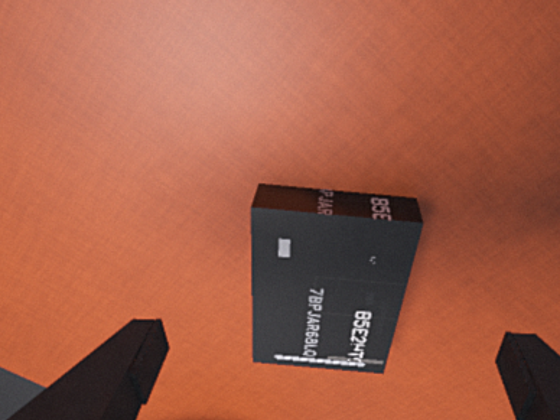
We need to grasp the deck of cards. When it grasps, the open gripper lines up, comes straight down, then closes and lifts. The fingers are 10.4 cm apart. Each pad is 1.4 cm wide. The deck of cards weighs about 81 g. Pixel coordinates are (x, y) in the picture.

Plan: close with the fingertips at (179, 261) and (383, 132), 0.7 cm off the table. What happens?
It slips out as the fingers close.
